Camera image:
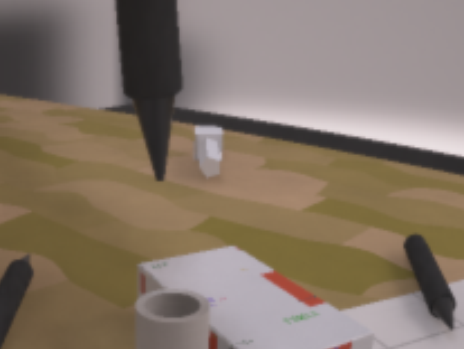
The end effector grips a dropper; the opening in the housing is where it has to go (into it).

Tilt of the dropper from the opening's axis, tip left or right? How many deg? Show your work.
Tip at (160, 180)
30 mm back along its center line: (149, 48)
If it were straight, that would be at (160, 47)
The difference has a component of 10.7 px left
At about 4.63 px/mm, that's 10.7 / 4.63 = 2.3 mm
Its back end leans asin(2.3 / 30) = 4° that way, so its tip points right
=> Right, 4°

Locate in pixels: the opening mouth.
(172, 304)

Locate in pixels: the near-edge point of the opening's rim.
(172, 317)

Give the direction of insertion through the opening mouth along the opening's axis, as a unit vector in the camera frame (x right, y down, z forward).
[-0.01, 0.95, 0.31]

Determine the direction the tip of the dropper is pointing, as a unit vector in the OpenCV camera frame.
[0.07, 0.93, 0.35]

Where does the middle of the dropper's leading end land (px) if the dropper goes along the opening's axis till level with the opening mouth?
(160, 304)
